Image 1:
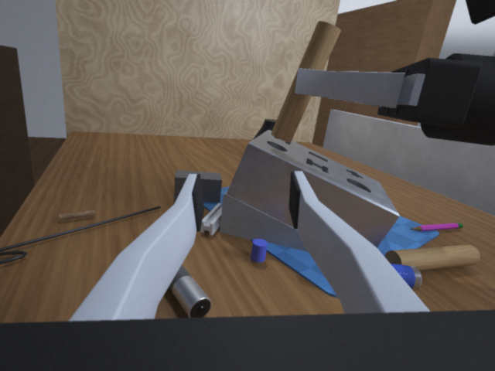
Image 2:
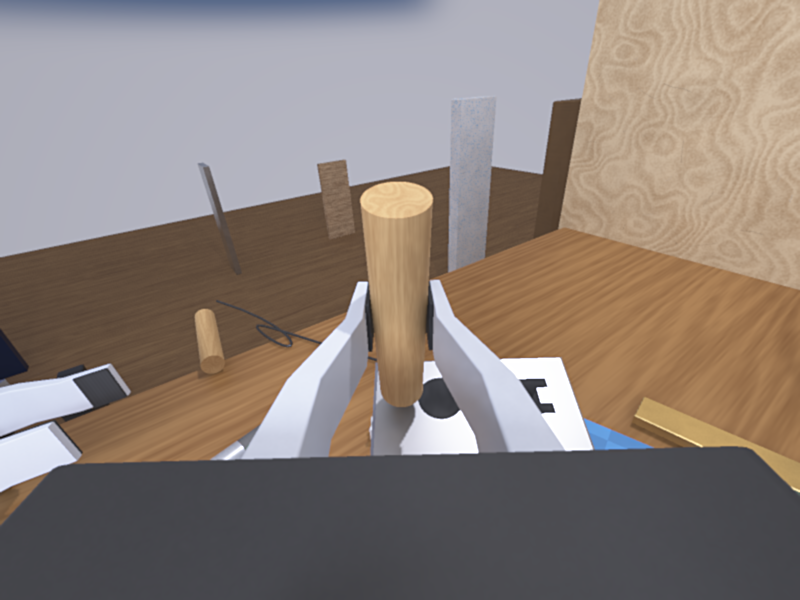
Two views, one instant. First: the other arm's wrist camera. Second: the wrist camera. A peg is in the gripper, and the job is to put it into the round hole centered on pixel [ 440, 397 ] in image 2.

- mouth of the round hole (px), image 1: [277, 146]
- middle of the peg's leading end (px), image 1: [280, 138]
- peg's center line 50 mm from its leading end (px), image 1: [301, 90]
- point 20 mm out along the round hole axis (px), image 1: [284, 129]
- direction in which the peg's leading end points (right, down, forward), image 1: [-0.36, 0.87, 0.34]
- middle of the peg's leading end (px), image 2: [401, 387]
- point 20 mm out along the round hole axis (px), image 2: [441, 378]
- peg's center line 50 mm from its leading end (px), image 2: [399, 325]
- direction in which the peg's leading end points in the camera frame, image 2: [0.02, 0.71, 0.71]
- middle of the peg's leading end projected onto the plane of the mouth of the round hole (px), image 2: [402, 400]
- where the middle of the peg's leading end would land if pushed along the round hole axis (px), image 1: [275, 150]
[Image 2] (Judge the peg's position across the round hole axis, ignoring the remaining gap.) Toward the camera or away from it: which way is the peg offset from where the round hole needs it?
Toward
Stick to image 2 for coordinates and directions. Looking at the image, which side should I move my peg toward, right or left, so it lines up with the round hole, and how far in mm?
Right, 21 mm
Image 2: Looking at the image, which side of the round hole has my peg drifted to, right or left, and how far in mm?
Left, 21 mm
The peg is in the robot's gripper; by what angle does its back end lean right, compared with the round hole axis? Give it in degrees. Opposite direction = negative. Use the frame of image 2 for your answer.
2
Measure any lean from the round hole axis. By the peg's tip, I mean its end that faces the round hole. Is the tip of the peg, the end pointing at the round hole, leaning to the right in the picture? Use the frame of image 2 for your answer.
No
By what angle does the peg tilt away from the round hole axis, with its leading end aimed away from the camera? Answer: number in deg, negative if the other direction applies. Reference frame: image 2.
-2
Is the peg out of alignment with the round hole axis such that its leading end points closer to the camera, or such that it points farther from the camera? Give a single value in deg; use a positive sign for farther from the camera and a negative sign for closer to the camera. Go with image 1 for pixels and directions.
-2
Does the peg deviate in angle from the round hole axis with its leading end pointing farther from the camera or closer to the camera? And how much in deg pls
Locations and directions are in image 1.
closer, 2°
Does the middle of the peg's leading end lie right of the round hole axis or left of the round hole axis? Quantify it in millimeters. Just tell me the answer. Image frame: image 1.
0 mm
